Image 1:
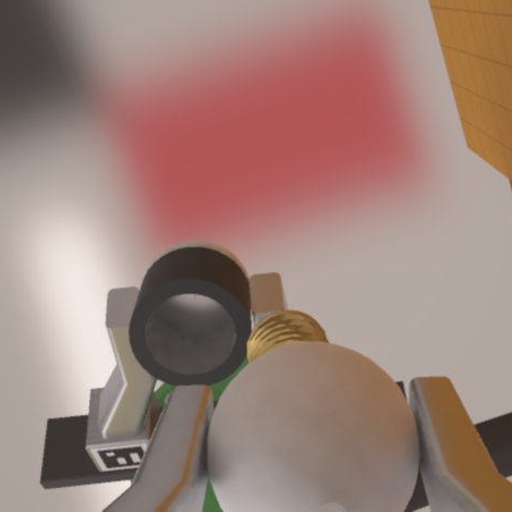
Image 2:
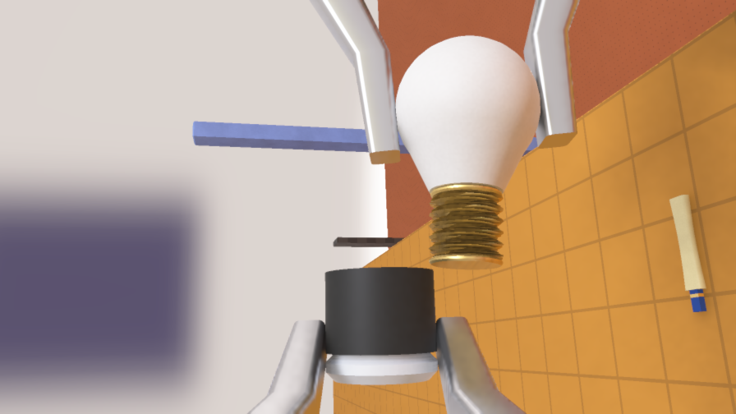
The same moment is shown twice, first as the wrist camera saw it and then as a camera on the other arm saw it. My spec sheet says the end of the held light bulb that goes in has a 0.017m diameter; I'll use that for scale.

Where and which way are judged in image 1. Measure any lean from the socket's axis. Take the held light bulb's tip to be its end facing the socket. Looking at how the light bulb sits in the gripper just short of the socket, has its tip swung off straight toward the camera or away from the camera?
Its tip has swung 2.4° away from the camera.

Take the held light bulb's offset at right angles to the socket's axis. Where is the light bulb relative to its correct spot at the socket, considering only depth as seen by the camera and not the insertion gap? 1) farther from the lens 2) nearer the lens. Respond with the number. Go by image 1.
1

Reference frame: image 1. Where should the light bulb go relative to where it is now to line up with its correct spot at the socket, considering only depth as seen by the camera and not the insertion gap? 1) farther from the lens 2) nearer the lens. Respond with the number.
2

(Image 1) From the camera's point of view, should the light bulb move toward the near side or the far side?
Toward the near side.

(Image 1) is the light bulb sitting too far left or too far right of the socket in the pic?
too far right

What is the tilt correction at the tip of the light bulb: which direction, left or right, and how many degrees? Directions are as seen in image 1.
Right, 3.5°
